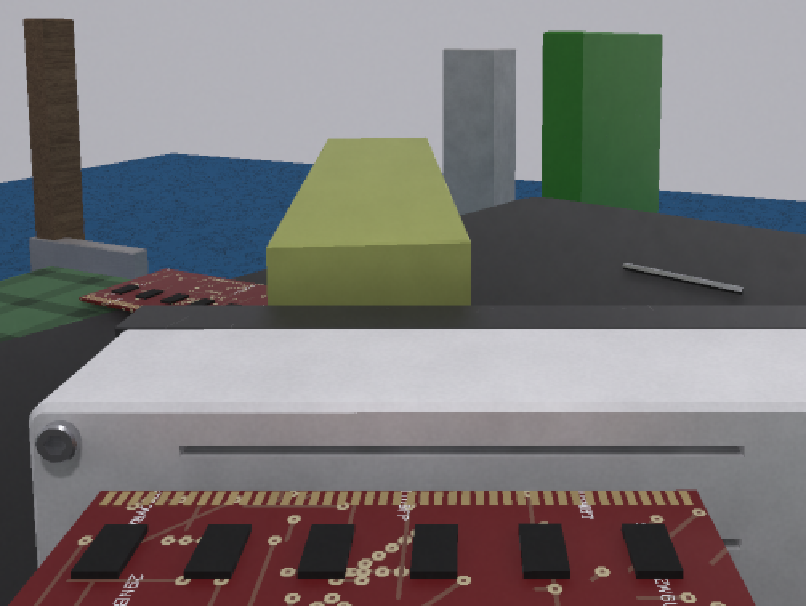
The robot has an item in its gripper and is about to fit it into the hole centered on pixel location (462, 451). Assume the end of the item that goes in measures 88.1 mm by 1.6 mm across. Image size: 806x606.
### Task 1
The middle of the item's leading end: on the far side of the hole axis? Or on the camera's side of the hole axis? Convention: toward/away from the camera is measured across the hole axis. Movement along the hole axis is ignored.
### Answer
far side

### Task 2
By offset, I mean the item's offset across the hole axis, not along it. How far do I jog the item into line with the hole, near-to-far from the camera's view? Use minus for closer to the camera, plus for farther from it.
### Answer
-3.7 mm

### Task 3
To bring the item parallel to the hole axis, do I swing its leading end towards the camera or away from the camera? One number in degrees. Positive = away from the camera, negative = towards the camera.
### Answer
0

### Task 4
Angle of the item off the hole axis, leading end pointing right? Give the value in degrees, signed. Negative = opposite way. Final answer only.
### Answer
0

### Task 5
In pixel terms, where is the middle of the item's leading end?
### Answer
x=399, y=494

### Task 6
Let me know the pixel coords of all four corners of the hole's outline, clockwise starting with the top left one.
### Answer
x=191, y=445, x=732, y=445, x=732, y=457, x=191, y=457

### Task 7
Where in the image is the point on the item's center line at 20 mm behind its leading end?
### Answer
x=385, y=586

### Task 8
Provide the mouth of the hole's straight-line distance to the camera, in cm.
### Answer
13.5 cm

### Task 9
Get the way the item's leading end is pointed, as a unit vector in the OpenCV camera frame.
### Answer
[0.00, -0.11, 0.99]

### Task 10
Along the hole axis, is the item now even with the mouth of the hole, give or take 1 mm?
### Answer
no

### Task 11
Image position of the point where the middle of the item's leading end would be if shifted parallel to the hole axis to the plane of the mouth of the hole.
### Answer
x=402, y=469
